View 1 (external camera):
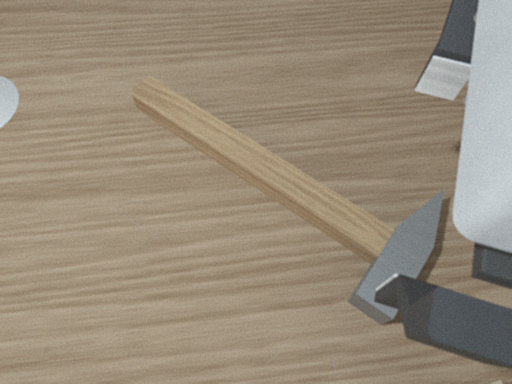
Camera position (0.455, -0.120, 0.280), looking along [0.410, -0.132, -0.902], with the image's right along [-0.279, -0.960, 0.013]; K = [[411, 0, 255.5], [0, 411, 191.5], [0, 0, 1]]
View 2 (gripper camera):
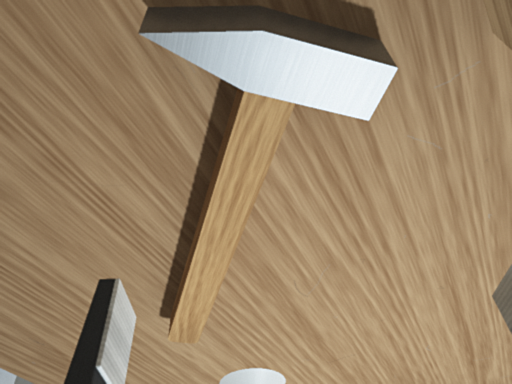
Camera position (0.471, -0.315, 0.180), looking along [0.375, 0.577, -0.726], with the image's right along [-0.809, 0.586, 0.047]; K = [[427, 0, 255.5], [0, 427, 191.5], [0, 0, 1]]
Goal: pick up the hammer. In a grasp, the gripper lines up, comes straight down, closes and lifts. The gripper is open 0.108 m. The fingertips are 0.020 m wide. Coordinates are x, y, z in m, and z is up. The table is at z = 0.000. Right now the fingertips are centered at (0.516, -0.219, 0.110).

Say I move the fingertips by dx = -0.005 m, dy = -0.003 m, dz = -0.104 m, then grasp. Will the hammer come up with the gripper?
Yes
